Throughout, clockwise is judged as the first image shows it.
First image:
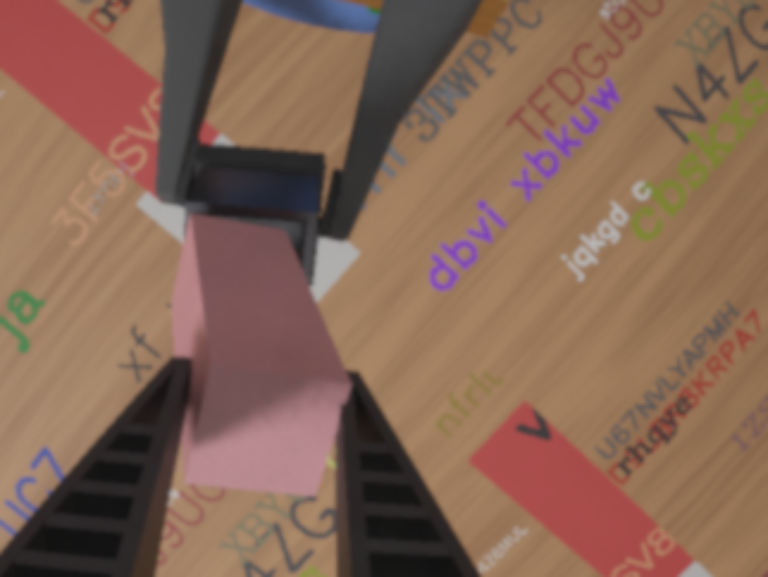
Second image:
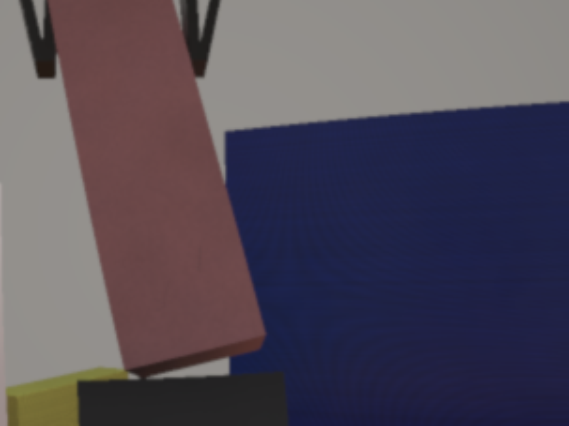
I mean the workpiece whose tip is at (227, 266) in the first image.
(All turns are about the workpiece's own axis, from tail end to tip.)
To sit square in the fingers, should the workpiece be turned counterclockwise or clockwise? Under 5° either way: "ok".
counterclockwise
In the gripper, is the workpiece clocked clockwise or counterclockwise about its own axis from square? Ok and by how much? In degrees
clockwise, 10°
